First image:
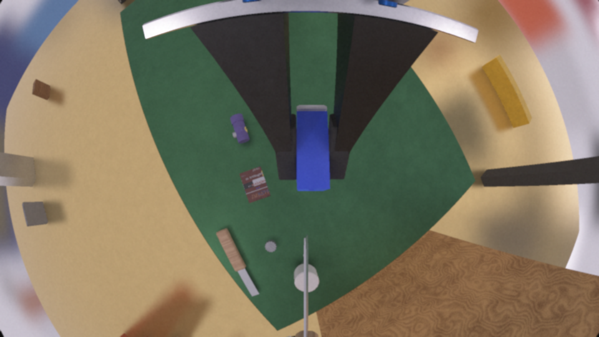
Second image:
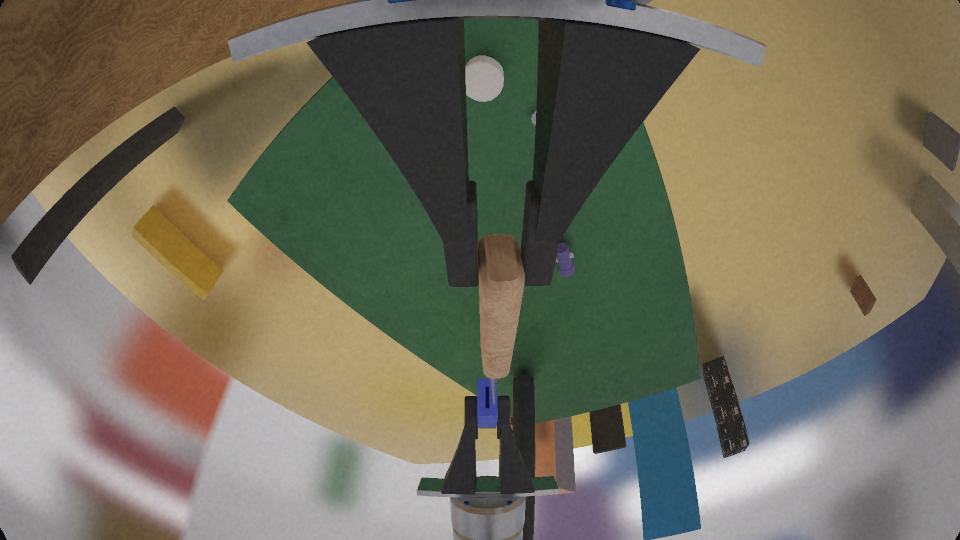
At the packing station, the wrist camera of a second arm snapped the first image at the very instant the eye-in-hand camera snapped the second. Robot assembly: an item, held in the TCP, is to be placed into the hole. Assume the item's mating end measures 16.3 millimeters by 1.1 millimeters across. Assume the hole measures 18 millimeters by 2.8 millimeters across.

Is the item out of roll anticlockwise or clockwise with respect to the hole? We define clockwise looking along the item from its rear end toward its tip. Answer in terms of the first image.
Anticlockwise
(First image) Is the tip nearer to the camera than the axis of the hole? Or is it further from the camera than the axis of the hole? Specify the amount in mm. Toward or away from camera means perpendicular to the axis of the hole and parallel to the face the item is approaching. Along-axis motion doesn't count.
5.6 mm nearer
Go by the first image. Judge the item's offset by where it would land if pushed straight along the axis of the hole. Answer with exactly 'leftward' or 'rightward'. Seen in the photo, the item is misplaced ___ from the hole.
leftward
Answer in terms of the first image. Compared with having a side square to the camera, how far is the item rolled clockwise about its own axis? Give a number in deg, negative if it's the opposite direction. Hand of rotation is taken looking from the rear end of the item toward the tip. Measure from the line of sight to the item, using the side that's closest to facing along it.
-4
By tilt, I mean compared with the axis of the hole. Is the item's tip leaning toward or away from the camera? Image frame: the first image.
It's leaning away from the camera.
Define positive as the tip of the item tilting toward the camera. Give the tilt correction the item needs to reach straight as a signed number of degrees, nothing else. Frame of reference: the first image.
3
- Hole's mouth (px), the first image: [311, 190]
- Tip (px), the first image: [306, 236]
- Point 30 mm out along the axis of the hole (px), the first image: [312, 245]
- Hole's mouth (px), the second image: [487, 396]
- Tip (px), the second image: [492, 393]
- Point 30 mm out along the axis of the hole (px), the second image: [487, 382]
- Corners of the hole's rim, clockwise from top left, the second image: [485, 386], [489, 386], [489, 407], [485, 407]
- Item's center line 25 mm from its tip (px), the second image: [493, 381]
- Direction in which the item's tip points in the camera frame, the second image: [0.01, 0.61, 0.79]
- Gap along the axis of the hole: 23.7 mm
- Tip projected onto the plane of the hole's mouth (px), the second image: [491, 403]
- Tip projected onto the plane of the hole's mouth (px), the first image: [305, 189]
